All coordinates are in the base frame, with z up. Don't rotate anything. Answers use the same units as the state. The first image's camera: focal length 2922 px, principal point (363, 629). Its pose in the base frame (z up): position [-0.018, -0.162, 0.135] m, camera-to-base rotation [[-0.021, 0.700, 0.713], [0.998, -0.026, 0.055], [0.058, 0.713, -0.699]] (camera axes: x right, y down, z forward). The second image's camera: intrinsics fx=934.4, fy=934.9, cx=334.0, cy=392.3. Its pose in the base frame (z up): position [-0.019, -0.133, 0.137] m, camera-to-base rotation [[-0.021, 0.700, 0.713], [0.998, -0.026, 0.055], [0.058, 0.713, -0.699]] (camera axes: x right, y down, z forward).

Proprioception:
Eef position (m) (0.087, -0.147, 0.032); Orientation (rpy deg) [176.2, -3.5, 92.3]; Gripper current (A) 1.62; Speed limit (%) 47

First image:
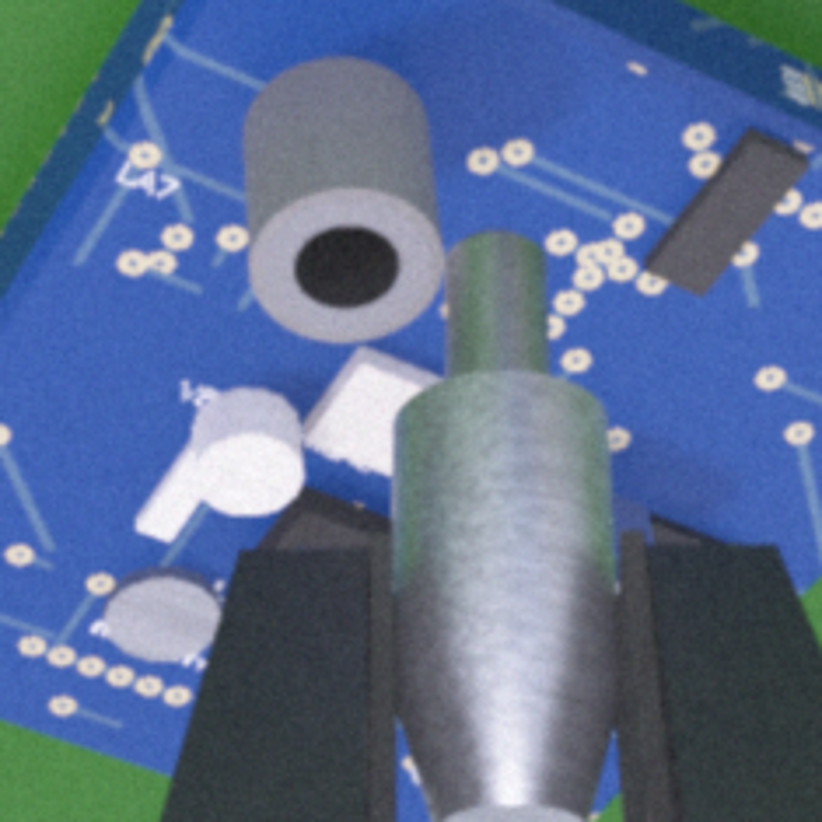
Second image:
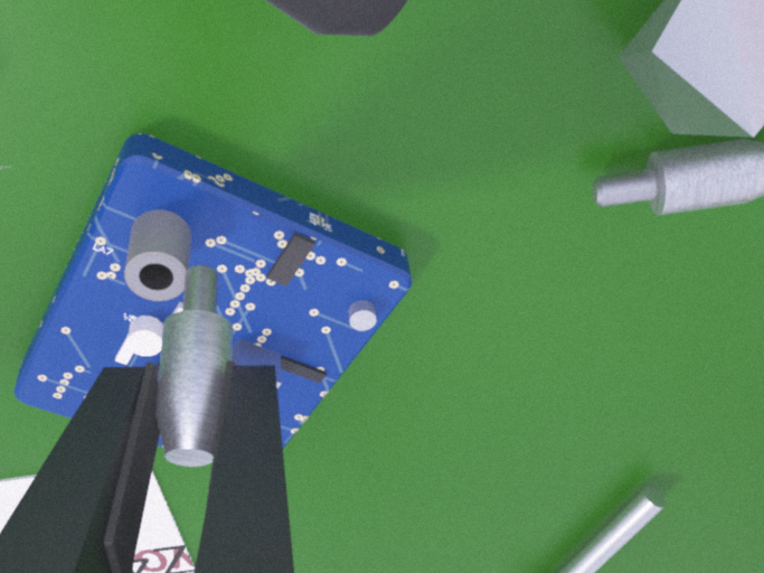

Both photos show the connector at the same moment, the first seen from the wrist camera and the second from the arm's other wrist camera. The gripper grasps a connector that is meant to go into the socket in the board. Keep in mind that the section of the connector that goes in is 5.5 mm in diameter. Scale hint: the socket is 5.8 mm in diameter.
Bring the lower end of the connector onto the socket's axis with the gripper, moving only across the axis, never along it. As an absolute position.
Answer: (0.089, -0.155, 0.032)

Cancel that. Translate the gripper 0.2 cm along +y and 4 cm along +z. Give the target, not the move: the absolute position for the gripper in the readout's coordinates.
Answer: (0.087, -0.145, 0.072)
